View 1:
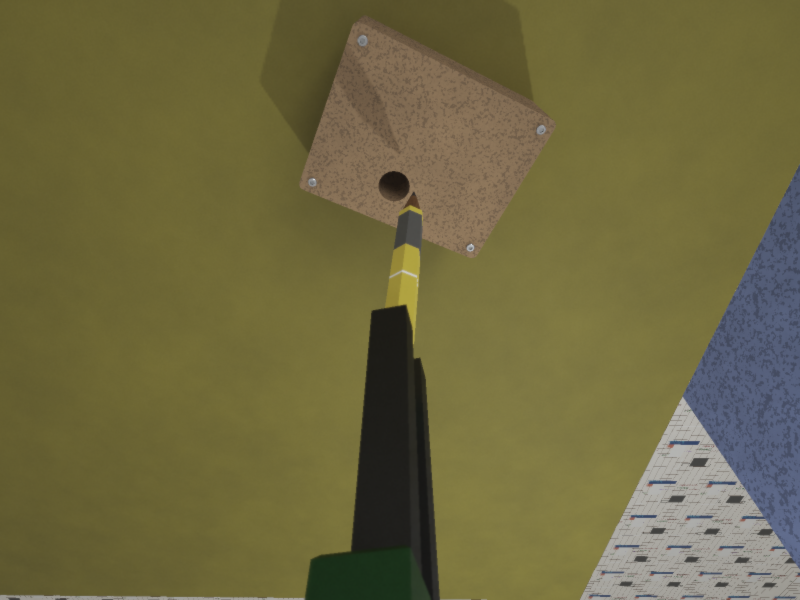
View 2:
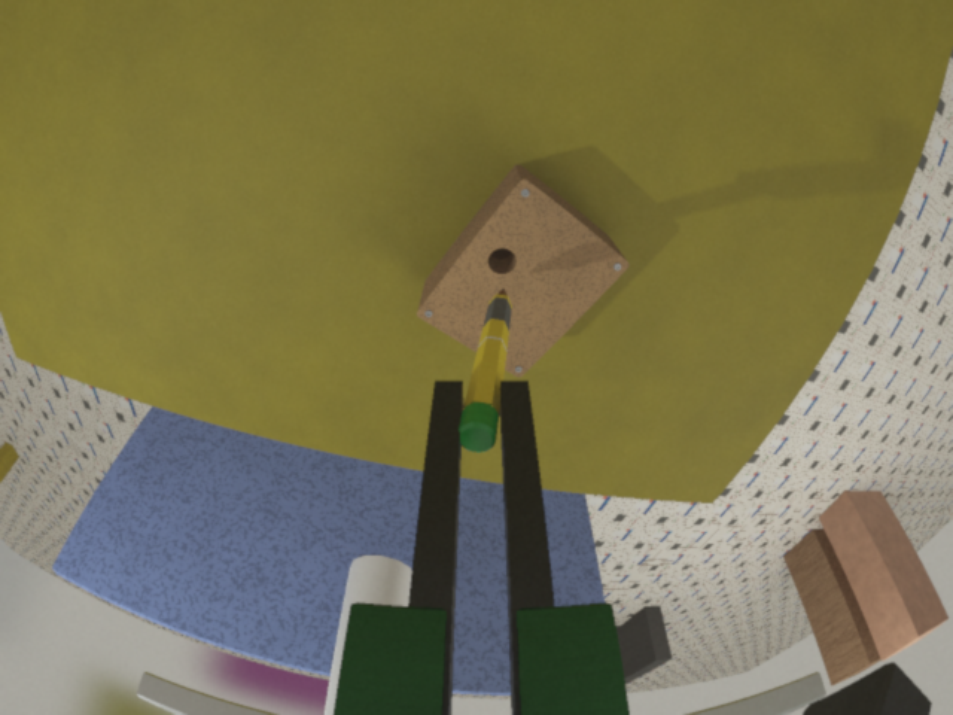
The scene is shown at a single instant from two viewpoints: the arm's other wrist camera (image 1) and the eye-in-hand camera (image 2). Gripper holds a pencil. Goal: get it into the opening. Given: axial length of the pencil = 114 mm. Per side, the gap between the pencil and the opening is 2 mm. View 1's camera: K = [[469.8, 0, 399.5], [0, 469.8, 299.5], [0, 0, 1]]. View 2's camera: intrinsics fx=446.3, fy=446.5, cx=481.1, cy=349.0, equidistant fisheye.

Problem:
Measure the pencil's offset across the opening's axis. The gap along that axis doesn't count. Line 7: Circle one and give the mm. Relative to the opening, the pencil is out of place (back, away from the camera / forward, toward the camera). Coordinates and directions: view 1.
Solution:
Forward, toward the camera, 2.0 mm
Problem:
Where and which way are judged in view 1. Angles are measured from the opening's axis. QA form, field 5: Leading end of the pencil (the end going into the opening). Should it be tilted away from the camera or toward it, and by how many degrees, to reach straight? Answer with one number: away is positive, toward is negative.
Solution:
7°
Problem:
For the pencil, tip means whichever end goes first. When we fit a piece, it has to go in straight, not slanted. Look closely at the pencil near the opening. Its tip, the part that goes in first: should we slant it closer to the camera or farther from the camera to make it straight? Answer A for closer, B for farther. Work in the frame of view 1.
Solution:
B
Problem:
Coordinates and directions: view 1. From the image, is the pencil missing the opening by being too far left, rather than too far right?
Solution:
No
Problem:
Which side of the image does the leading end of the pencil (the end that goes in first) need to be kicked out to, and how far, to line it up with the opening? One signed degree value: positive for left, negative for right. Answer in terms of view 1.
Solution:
5°
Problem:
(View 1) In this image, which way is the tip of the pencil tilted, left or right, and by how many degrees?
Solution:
Right, 5 degrees
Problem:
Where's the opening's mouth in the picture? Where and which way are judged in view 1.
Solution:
(394, 186)
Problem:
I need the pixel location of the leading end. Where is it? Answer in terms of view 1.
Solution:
(413, 193)
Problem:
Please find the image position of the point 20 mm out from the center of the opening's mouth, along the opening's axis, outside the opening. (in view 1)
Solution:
(393, 203)
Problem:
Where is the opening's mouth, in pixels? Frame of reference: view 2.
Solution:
(502, 261)
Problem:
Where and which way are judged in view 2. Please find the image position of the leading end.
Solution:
(503, 289)
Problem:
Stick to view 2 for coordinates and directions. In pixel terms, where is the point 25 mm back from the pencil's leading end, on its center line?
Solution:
(499, 309)
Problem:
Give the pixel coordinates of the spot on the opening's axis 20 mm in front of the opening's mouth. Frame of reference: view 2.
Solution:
(503, 277)
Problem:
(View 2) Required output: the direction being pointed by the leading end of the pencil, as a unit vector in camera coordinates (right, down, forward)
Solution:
[0.11, -0.47, 0.87]
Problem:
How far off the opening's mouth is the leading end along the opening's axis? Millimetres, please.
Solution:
13.6 mm
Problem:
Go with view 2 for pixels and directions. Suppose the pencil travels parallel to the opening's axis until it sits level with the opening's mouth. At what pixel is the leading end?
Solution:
(502, 277)
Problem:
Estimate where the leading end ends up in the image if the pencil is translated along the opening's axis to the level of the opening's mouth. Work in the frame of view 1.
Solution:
(413, 182)
